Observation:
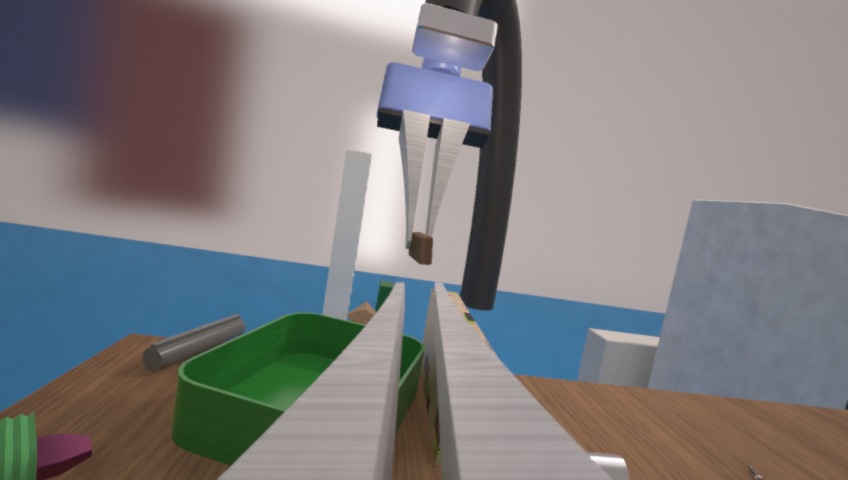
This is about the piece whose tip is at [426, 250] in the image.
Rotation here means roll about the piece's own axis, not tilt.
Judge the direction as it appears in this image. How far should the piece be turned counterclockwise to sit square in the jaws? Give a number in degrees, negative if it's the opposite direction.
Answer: -7.9
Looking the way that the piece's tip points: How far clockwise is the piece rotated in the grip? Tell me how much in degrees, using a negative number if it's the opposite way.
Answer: 7.9
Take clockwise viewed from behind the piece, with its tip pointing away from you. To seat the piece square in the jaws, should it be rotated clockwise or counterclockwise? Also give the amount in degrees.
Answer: counterclockwise, 7.9 deg
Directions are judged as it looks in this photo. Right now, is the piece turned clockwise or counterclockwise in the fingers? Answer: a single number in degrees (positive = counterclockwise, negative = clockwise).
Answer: 7.9
